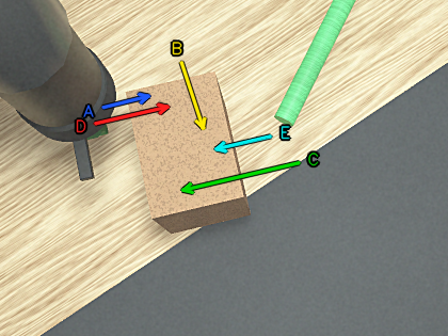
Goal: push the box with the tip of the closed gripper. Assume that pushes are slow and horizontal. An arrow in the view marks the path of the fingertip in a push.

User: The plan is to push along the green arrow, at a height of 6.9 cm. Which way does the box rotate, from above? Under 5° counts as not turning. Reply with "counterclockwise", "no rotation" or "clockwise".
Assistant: clockwise
